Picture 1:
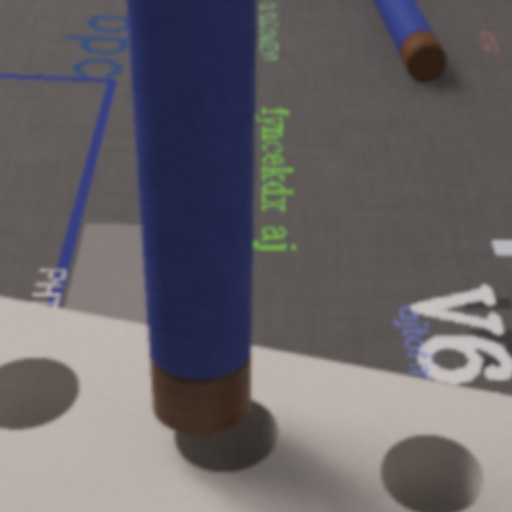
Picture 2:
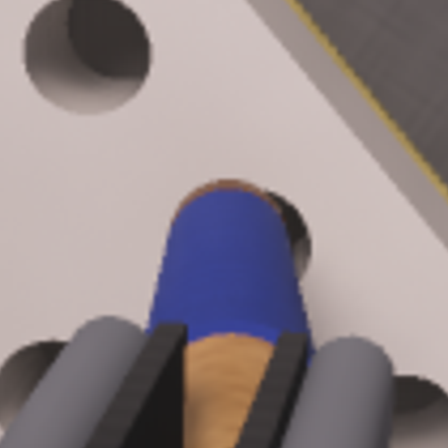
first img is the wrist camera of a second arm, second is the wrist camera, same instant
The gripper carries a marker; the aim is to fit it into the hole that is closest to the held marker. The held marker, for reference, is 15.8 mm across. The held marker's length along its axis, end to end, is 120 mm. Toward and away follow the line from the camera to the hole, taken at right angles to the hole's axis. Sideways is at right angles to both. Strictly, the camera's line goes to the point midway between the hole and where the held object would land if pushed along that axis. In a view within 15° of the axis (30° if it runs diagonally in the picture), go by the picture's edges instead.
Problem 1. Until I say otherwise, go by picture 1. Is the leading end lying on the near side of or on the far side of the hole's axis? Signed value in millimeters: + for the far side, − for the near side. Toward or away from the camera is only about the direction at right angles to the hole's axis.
+1.3
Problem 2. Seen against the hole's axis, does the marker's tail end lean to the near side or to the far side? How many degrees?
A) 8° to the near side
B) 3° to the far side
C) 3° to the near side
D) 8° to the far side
D
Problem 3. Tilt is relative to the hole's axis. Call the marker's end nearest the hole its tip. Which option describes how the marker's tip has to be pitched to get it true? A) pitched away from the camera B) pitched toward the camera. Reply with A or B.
A
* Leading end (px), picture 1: [202, 408]
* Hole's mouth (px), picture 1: [226, 432]
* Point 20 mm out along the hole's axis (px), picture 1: [222, 343]
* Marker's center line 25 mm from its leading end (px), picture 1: [199, 275]
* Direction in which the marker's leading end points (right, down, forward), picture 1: [-0.11, 0.82, 0.56]
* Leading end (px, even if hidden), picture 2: [227, 235]
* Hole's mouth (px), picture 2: [249, 247]
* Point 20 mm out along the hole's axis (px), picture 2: [236, 288]
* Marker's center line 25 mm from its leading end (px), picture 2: [228, 266]
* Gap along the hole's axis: 4.7 mm
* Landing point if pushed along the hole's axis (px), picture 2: [231, 226]
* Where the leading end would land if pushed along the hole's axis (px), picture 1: [203, 428]
